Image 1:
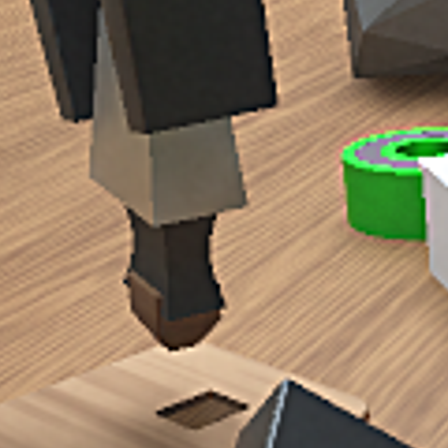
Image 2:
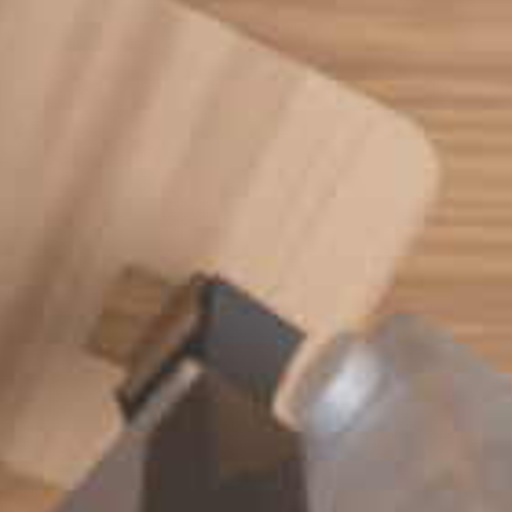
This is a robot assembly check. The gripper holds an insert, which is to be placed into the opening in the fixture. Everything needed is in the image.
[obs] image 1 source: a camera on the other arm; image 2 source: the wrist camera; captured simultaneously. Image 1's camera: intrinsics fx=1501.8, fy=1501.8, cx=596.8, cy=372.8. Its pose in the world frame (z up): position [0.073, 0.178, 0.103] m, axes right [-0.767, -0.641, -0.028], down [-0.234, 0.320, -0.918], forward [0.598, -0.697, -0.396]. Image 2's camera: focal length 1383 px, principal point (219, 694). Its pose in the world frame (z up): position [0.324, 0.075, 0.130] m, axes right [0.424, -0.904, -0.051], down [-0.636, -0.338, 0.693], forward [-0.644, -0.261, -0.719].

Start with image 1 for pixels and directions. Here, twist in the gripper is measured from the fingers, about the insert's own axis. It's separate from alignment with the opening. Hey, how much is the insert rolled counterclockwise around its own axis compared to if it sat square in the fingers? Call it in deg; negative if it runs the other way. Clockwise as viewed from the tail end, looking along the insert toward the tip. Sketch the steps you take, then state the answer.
Across its tip, its midline runs from (163, 346) to (192, 338)
Square in the fingers, that would run from (163, 346) to (192, 339)
So it's rolled about 2° counterclockwise
So: 2

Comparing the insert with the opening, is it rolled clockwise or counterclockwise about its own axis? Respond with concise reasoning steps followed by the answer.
Across its tip, its midline runs from (163, 346) to (192, 338)
Matched to the opening, that would run from (164, 347) to (190, 337)
So it's rolled about 11° clockwise
So: Clockwise

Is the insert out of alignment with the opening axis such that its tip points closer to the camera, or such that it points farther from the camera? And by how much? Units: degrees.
Farther, 6°

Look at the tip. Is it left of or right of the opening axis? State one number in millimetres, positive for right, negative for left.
-2.2

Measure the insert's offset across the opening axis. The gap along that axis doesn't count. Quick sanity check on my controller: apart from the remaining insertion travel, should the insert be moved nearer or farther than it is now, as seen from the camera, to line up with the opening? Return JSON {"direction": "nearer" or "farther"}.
{"direction": "nearer"}

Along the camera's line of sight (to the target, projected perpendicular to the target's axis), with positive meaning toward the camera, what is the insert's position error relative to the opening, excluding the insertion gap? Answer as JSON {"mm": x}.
{"mm": -9.2}

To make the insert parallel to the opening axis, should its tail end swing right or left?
Left

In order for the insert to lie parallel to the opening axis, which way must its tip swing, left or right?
Right
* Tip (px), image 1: (177, 342)
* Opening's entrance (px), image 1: (202, 409)
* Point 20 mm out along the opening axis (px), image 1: (184, 287)
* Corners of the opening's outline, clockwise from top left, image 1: (151, 413), (210, 389), (253, 406), (194, 431)
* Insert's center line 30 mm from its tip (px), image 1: (165, 161)
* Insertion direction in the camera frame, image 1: [0.03, 0.92, 0.40]
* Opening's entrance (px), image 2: (154, 329)
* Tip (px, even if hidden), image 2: (218, 308)
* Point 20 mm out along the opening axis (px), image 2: (134, 444)
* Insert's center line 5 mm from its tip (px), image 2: (212, 342)
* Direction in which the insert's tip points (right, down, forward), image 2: [0.10, -0.77, 0.63]
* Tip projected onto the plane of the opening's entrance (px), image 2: (222, 266)
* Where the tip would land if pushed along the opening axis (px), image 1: (184, 389)
